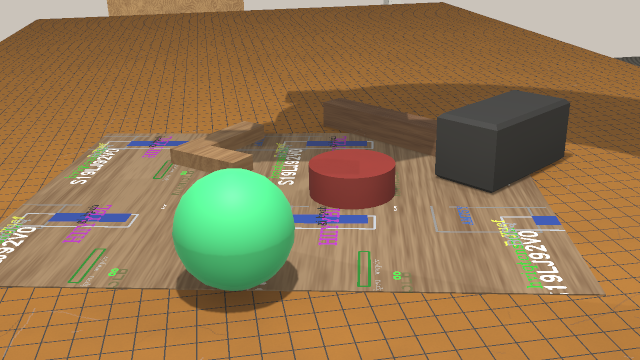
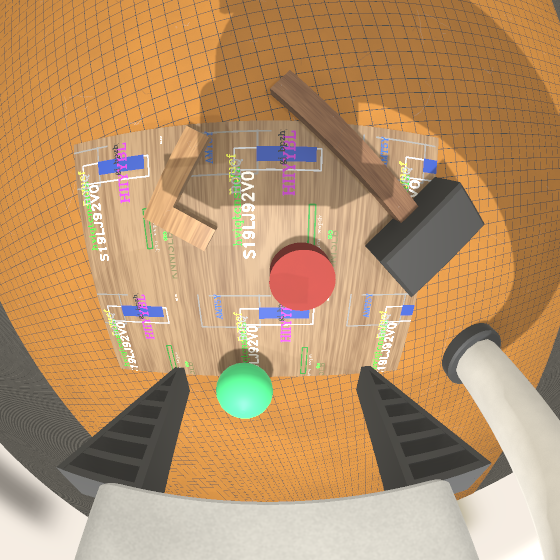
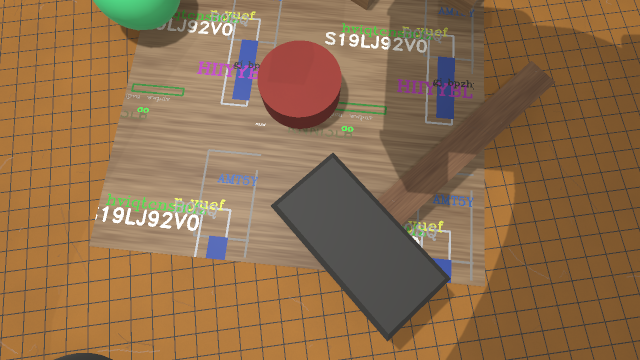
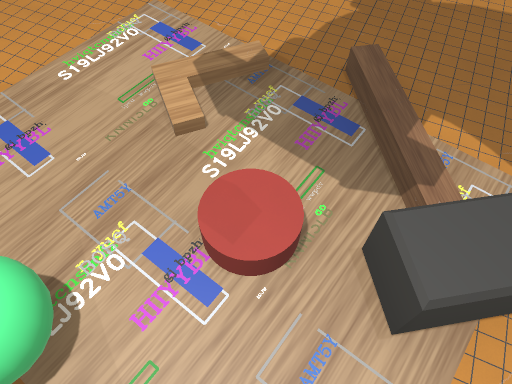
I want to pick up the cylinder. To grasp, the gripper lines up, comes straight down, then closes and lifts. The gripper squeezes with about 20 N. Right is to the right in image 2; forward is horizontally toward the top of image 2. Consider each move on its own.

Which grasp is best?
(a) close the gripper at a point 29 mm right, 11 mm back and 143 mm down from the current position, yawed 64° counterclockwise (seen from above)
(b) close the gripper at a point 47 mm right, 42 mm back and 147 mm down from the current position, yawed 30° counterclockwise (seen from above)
(a)

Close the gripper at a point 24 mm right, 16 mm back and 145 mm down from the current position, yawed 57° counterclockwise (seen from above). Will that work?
Yes

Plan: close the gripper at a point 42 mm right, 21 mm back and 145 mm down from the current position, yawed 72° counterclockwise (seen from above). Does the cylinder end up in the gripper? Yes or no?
Yes
